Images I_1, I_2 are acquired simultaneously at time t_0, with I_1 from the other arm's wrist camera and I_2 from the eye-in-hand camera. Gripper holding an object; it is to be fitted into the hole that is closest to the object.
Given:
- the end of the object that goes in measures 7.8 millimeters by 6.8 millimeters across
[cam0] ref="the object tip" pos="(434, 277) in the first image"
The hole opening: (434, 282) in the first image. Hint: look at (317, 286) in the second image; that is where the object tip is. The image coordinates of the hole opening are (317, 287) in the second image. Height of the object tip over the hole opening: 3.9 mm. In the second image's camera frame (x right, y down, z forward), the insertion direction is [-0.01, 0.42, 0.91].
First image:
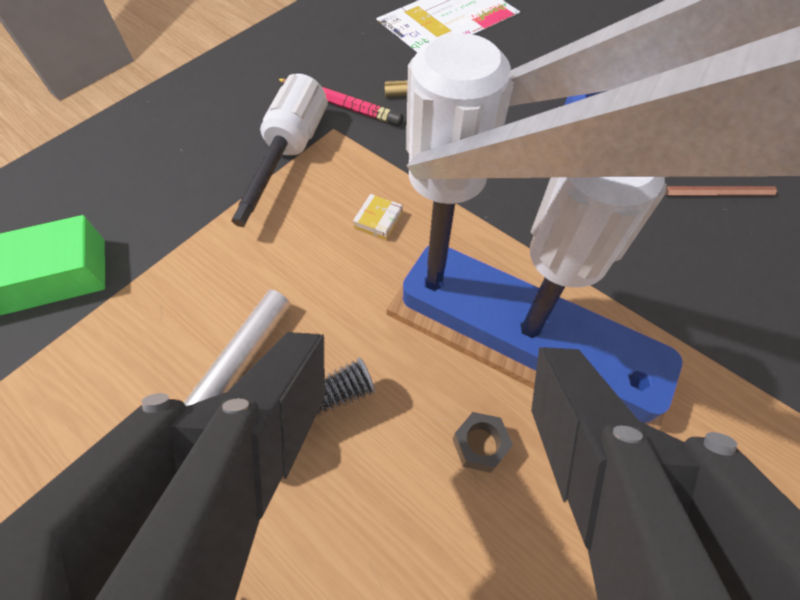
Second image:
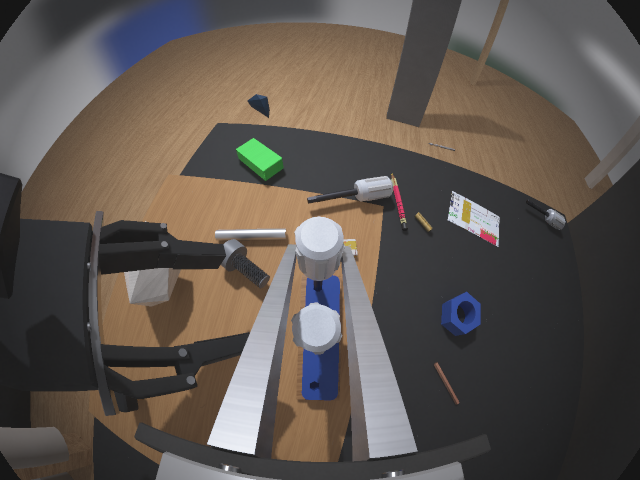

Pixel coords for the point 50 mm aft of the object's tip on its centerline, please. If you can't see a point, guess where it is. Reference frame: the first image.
(444, 197)

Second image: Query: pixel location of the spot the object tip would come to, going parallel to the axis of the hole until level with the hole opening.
(317, 287)

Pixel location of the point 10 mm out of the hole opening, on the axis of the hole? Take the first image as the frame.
(435, 269)

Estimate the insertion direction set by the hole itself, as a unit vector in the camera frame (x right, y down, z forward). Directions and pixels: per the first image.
[0.01, 0.50, 0.86]

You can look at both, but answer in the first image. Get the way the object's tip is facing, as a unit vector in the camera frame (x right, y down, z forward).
[0.01, 0.50, 0.87]

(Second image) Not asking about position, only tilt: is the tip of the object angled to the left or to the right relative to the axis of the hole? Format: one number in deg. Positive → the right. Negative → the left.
0

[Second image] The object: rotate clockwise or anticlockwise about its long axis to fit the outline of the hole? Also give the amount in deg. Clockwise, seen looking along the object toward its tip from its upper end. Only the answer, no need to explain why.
0 degrees

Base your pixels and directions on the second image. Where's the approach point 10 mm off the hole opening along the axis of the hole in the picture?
(317, 284)

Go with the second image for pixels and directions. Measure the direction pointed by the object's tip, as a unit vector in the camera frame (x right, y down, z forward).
[-0.01, 0.41, 0.91]

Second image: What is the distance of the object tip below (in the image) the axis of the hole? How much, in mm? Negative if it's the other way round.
0.1

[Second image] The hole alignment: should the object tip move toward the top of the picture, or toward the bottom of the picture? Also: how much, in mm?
up, 0.1 mm

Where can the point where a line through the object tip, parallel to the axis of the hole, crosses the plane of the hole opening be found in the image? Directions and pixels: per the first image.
(434, 282)
